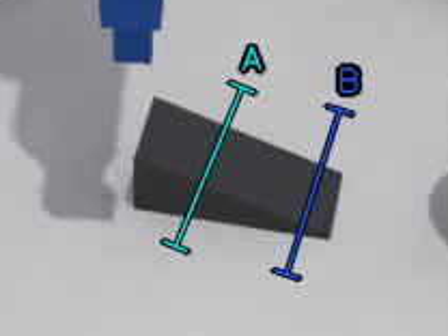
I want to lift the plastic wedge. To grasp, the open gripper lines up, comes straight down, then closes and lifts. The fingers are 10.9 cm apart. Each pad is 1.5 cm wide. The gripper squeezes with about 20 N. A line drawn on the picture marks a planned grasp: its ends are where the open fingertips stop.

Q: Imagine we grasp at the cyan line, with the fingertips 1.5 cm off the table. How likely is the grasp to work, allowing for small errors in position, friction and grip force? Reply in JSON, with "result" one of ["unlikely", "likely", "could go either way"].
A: {"result": "likely"}
